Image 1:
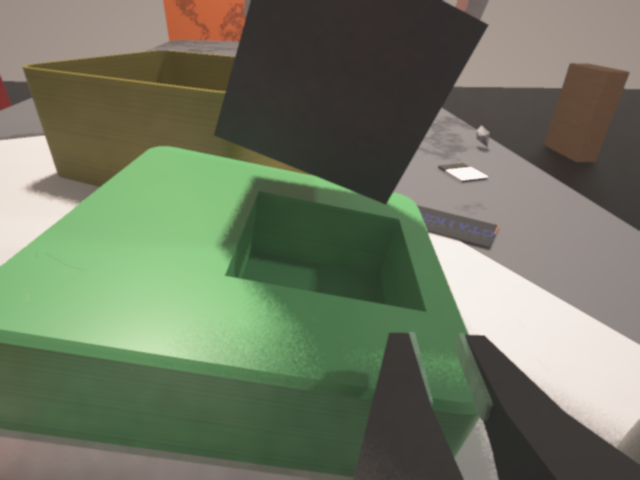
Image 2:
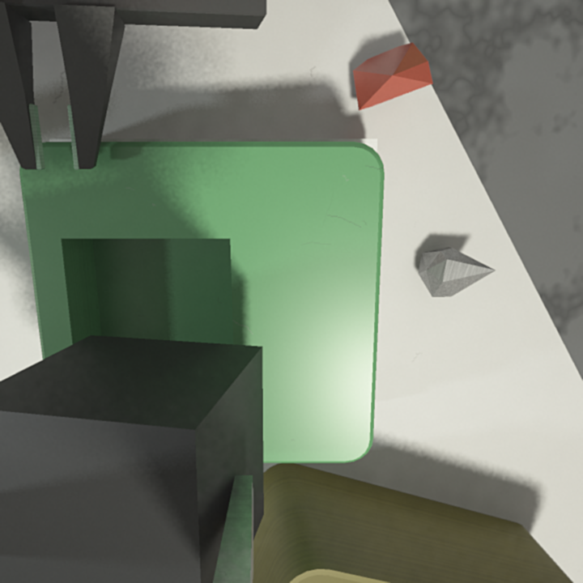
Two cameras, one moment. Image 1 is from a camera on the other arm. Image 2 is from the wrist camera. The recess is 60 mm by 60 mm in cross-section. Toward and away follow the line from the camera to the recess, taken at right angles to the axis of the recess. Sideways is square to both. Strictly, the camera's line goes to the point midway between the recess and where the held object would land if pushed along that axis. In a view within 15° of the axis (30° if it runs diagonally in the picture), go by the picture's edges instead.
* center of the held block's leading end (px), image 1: x=309, y=140
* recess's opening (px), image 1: x=329, y=241
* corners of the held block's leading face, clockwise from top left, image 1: x=250, y=91, x=374, y=144, x=386, y=204, x=213, y=135
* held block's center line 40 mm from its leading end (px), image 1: x=354, y=32
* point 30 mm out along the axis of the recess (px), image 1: x=349, y=162
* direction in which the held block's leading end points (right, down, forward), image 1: [-0.39, 0.77, 0.51]
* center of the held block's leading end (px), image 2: x=177, y=425
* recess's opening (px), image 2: x=151, y=319
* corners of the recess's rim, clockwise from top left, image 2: x=60, y=238, x=230, y=238, x=234, y=394, x=77, y=394
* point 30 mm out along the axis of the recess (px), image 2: x=126, y=348
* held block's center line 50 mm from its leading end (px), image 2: x=96, y=516
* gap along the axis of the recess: 25.1 mm
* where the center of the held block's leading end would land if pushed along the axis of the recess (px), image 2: x=191, y=392
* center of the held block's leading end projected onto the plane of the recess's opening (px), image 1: x=298, y=199
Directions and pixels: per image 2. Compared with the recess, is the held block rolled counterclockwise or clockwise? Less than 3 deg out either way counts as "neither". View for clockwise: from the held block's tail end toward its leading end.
neither
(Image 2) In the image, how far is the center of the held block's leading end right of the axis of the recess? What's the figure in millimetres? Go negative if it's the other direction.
26.8
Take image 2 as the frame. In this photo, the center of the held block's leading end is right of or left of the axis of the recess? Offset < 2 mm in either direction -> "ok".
right
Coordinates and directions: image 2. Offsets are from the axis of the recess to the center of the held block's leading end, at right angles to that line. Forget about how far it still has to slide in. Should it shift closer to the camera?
Yes
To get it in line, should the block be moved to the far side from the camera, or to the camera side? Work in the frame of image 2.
To the camera side, 17.8 mm.
